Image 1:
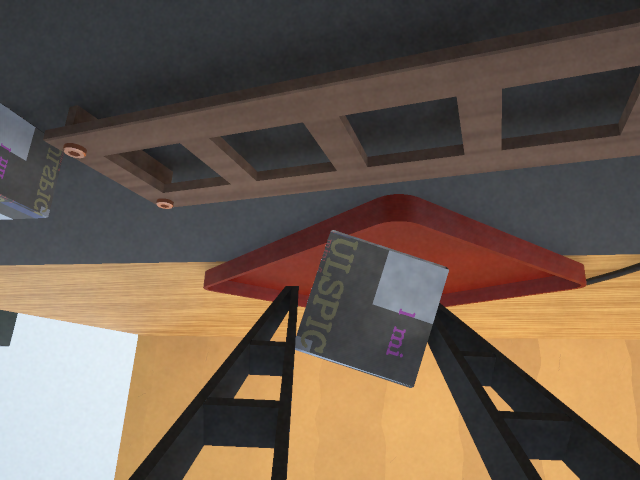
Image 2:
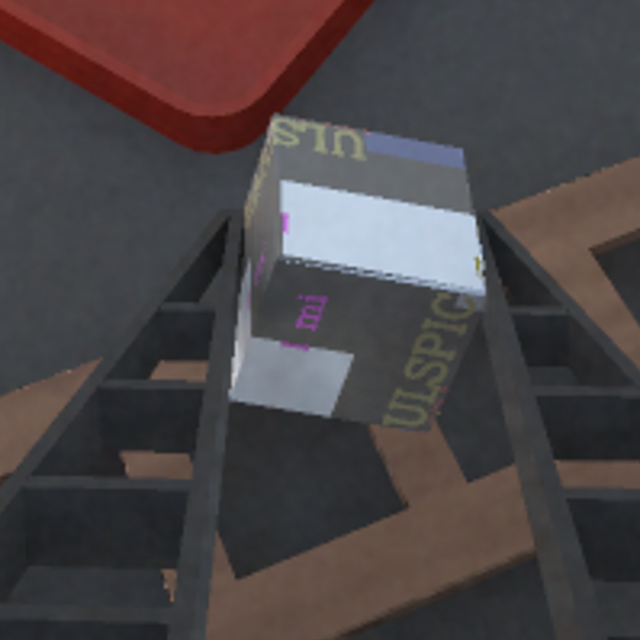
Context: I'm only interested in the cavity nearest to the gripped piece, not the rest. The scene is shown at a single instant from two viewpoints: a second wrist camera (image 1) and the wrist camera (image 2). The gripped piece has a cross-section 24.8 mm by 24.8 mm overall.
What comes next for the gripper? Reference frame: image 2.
Tilt the gripped piece's tail end 15 degrees left and 13 degrees closer to the camera, pivoting on its leading end. Twist it 23 degrees counterclockwise, as seen from its tail end. Shift the gripped piece 5.4 mm left and 2.6 mm closer to the camera. Then push it straight in.
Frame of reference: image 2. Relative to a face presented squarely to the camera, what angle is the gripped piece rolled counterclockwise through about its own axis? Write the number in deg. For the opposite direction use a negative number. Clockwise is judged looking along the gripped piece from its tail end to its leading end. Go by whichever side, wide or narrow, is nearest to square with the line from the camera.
+18
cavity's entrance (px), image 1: [405, 136]
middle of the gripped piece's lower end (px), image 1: [381, 252]
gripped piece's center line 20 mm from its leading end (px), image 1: [354, 337]
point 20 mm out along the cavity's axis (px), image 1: [406, 214]
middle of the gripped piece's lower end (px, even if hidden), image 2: [324, 338]
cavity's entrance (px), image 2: [287, 457]
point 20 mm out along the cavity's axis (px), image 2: [284, 389]
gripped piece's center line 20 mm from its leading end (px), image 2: [365, 227]
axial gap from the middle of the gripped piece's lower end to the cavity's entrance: 28.5 mm
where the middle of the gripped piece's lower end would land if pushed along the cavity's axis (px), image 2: [325, 439]
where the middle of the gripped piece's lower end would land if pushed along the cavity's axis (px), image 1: [381, 141]
